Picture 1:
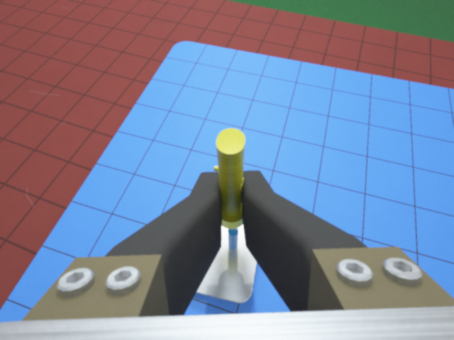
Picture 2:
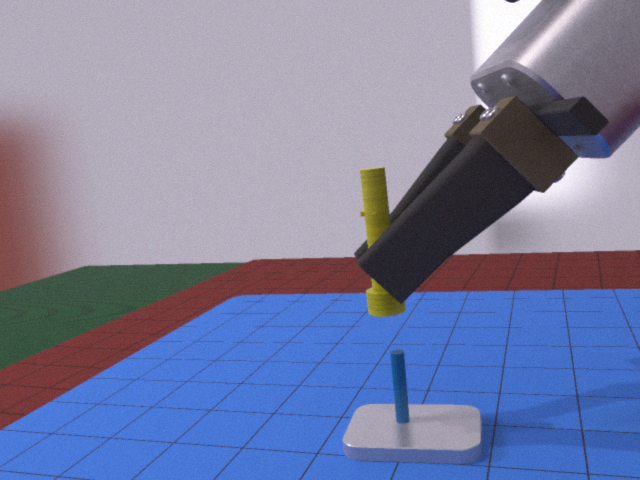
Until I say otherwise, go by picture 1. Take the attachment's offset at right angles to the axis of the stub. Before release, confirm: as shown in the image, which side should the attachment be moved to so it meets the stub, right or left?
Right
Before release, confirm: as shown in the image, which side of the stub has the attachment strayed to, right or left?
Left
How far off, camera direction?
2.6 mm too far from the camera.
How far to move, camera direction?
2.6 mm toward the camera.
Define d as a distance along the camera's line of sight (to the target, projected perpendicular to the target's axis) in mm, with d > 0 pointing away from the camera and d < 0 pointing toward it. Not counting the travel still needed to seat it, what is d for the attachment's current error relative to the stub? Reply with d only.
2.6
